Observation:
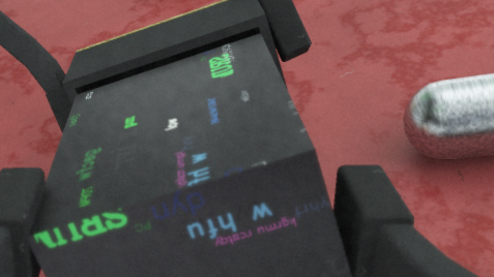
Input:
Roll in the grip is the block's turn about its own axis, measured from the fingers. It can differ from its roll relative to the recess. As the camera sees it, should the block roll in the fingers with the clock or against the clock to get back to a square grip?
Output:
with the clock
